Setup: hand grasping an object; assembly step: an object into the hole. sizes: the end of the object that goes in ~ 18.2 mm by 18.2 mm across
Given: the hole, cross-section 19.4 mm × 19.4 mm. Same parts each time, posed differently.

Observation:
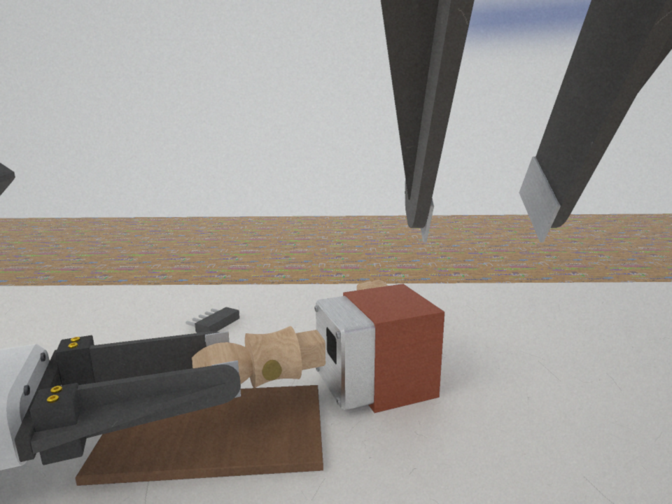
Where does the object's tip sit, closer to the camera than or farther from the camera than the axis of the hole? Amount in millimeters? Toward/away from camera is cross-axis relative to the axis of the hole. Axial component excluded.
0.0 mm
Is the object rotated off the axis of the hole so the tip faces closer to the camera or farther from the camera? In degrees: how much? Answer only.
0°
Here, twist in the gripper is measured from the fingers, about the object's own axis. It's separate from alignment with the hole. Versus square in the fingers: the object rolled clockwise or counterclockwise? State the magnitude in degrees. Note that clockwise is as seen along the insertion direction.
0°
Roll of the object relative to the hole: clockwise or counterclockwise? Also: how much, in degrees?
0°
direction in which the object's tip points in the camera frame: [0.94, -0.10, 0.33]

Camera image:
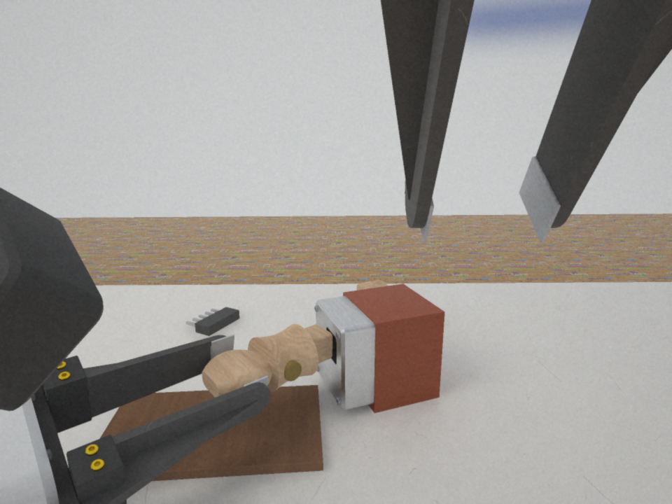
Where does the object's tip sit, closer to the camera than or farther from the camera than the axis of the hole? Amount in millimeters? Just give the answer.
farther, 1.4 mm
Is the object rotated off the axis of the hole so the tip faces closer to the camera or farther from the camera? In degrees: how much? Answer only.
farther, 17°
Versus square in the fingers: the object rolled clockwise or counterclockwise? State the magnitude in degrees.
counterclockwise, 14°
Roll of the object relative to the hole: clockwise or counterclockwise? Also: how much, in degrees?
clockwise, 2°
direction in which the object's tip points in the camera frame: [0.77, -0.19, 0.61]
